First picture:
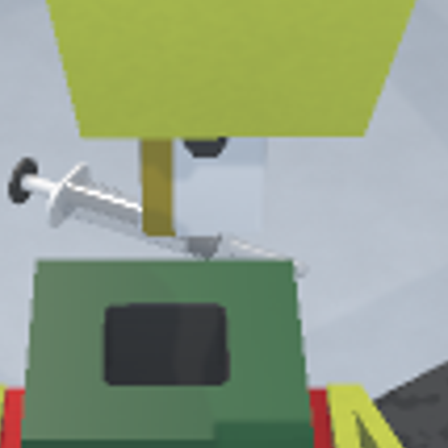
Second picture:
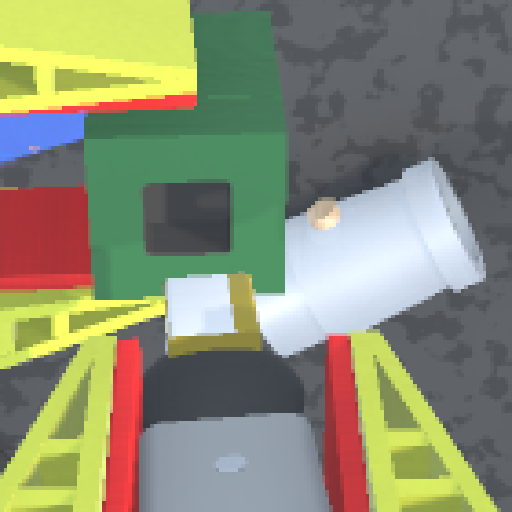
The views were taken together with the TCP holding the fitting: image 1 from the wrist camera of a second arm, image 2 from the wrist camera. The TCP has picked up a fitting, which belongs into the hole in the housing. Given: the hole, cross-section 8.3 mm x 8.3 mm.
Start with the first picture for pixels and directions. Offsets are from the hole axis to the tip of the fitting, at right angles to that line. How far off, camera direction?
2 mm too far from the camera.
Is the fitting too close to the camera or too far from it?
Too far
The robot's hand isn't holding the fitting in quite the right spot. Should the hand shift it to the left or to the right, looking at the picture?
It should shift it to the left.
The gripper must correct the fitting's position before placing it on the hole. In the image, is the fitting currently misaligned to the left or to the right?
To the right
